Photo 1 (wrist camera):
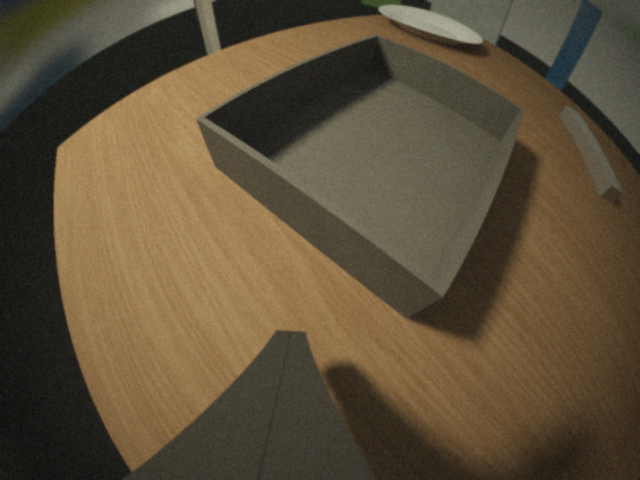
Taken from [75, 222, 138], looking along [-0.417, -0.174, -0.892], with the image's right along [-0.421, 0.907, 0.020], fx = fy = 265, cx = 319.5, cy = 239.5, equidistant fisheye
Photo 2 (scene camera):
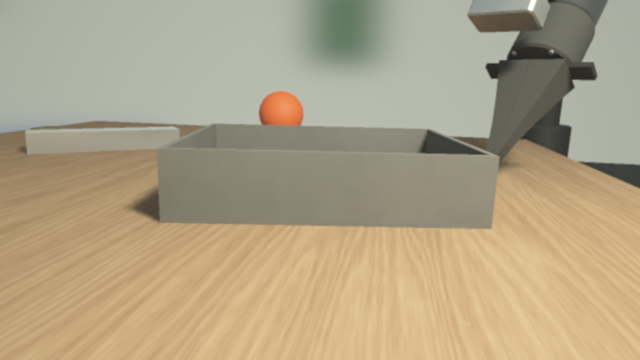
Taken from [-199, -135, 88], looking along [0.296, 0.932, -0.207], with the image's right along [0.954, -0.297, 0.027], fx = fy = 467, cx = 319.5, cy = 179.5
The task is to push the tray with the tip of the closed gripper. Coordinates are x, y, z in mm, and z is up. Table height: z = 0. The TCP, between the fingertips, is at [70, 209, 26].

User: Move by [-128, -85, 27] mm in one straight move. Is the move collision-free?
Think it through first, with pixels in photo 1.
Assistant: Path of the gripper's tip: [291, 339] to [266, 77]
Height above the table: 26 mm to 53 mm
After 67 mm, a finger hits the tray at [285, 184].
Answer: No

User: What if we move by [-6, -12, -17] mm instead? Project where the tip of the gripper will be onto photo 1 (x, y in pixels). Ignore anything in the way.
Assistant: [278, 321]

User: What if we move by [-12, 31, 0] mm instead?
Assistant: [370, 342]

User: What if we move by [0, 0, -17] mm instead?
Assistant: [294, 342]
